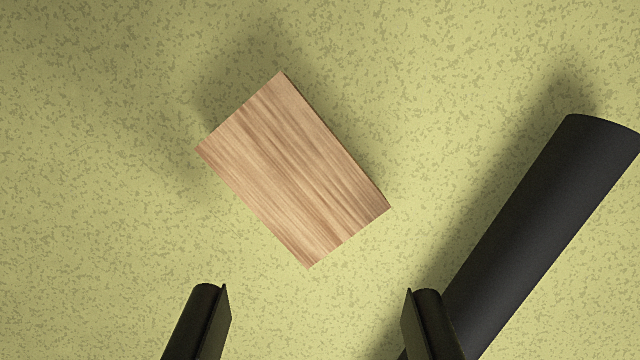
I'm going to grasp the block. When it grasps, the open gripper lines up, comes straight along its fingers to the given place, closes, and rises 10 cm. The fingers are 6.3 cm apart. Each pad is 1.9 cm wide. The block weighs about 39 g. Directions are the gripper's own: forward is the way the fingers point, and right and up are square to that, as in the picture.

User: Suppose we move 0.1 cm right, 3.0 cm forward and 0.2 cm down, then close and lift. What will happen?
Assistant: It slips out as the fingers close.

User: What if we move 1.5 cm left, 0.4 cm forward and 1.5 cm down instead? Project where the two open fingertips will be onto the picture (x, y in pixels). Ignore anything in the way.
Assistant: [199, 316] and [357, 320]
